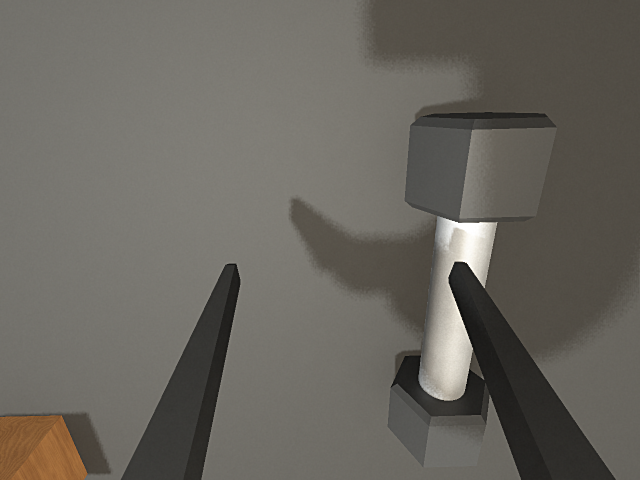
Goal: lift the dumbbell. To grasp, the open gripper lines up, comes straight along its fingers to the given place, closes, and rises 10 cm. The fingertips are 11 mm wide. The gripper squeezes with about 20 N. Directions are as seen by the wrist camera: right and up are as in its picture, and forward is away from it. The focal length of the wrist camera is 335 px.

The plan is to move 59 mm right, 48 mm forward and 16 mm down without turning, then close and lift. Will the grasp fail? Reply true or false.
false

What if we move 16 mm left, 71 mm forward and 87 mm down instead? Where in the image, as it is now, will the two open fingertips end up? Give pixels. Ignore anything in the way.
(241, 414) and (374, 412)
